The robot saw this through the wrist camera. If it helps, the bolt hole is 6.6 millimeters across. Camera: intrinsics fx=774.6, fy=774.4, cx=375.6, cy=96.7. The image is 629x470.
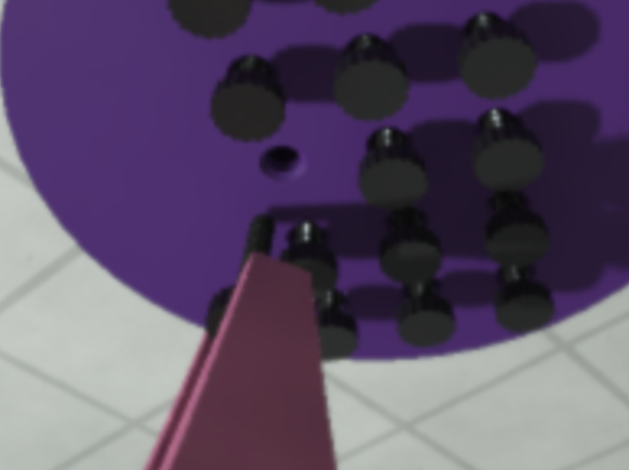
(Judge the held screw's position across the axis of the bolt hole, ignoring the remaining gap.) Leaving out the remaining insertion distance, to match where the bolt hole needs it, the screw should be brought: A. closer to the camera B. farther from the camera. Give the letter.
A
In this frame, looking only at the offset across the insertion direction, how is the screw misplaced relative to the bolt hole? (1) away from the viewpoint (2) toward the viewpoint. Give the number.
1
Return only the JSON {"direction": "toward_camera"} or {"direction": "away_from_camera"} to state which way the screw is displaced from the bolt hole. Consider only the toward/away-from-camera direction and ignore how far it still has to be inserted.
{"direction": "away_from_camera"}
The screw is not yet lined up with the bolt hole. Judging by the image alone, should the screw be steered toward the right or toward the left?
Toward the right
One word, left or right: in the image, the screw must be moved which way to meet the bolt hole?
right
